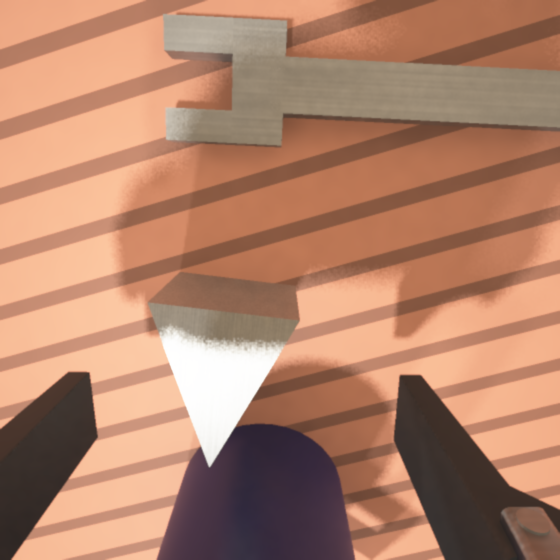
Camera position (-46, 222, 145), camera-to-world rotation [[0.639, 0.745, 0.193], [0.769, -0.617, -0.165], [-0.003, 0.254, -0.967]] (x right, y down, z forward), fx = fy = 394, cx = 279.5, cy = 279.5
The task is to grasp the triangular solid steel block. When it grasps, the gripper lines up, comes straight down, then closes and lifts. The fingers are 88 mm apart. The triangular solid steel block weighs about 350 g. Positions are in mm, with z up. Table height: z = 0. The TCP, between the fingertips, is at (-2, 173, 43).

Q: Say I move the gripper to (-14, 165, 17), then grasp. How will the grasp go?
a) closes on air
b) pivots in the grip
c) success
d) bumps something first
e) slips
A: c

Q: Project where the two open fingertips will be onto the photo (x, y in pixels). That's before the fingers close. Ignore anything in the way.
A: (88, 355) and (337, 357)

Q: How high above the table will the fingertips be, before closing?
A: 17 mm
